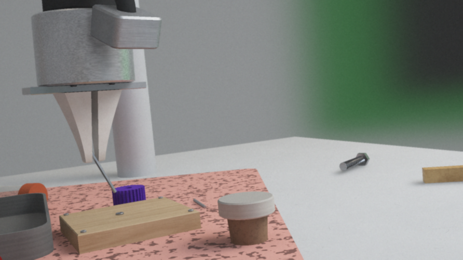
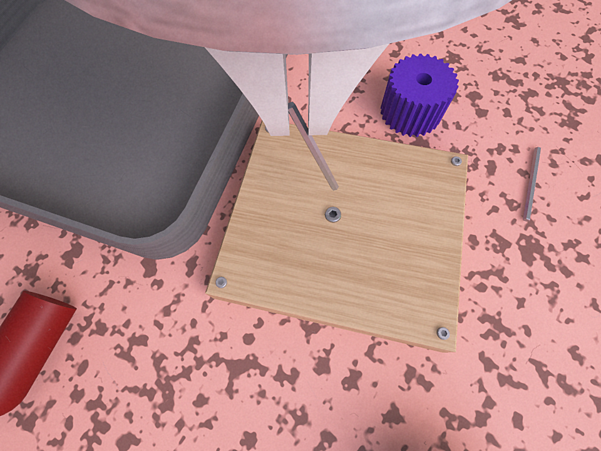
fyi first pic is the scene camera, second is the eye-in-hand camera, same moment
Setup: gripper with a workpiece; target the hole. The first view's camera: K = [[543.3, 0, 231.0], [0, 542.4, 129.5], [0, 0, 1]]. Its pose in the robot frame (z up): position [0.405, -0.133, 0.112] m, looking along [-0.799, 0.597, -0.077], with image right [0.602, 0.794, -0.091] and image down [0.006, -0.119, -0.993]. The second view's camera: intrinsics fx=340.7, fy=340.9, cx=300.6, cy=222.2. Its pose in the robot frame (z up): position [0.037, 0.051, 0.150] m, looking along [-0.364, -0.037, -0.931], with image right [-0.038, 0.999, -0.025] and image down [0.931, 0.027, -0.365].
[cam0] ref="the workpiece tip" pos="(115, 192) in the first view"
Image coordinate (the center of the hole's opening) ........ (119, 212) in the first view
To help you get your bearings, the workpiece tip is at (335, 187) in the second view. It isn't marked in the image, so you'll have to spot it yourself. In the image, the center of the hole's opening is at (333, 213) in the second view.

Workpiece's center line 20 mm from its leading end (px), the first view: (103, 172)
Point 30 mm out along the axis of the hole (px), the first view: (115, 177)
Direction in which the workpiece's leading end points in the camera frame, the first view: [0.48, 0.86, 0.16]
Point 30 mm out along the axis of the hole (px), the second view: (338, 179)
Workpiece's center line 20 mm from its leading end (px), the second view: (316, 153)
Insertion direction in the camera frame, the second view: [0.03, 0.36, 0.93]
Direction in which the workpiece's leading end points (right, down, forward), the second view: [0.39, 0.50, 0.78]
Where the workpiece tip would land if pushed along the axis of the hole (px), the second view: (332, 206)
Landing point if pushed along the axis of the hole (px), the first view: (117, 212)

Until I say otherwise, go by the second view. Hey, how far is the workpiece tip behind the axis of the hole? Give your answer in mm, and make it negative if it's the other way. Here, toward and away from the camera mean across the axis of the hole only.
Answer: 3.3

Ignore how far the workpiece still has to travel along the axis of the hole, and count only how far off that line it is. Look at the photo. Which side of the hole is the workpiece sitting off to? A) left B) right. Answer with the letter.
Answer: A

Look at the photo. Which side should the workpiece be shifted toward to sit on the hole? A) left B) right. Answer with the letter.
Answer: B

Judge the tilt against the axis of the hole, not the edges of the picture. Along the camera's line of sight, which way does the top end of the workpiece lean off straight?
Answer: Away from the camera

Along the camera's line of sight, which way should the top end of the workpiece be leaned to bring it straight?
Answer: Toward the camera

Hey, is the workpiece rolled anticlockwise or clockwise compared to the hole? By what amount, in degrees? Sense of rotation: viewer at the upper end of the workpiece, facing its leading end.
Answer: Hard to tell from this view: probably between 1° anticlockwise and 36° anticlockwise. A closer look or another angle would help.

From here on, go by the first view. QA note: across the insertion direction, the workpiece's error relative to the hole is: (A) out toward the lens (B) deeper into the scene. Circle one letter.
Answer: B
